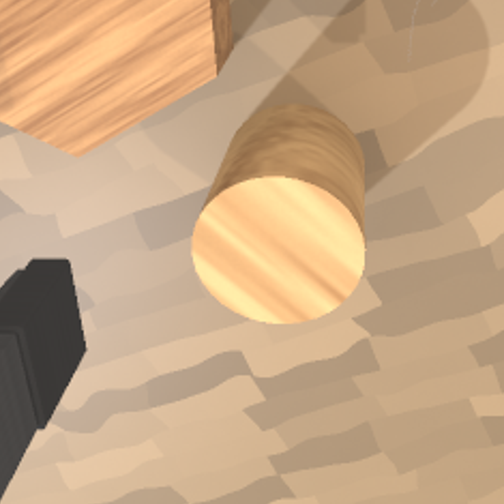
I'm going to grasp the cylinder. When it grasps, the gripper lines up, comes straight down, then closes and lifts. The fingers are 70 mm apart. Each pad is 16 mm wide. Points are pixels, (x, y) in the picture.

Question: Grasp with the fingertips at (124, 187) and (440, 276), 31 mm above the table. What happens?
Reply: It's held firmly, and lifts cleanly.
